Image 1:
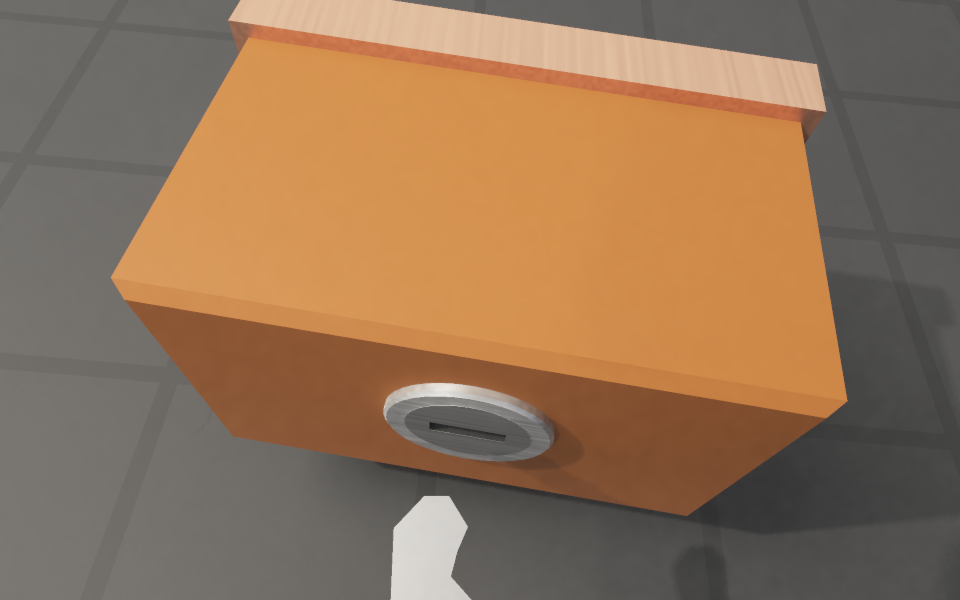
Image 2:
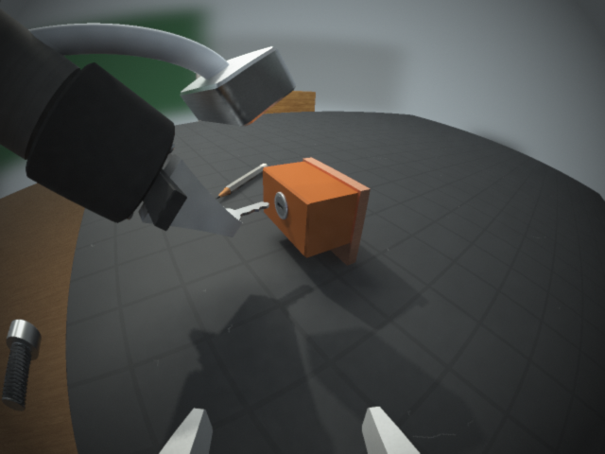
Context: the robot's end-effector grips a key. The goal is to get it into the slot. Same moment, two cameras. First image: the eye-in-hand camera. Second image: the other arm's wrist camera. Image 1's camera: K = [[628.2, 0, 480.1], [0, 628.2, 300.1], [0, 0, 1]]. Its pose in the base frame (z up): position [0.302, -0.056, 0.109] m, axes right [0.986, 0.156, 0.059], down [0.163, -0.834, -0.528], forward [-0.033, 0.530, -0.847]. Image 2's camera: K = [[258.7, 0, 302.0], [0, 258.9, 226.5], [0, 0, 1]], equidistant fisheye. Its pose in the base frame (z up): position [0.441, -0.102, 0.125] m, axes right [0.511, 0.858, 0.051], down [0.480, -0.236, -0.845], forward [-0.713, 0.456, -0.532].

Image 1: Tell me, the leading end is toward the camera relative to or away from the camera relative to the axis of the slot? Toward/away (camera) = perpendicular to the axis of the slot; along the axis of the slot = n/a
Toward
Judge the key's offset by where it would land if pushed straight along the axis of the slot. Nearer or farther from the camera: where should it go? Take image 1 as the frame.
farther
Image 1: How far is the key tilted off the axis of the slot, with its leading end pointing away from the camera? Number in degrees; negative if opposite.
+1.5
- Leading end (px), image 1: (436, 498)
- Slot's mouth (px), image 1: (467, 432)
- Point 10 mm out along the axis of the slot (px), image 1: (450, 524)
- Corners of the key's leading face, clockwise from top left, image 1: (424, 496), (448, 495), (448, 501), (424, 501)
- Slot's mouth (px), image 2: (280, 206)
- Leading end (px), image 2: (268, 204)
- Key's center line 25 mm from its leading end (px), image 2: (235, 214)
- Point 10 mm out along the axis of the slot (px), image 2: (266, 209)
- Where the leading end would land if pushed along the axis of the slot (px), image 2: (279, 201)
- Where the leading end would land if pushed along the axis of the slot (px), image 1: (451, 421)
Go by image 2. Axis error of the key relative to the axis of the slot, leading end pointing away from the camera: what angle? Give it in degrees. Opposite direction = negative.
+9.8
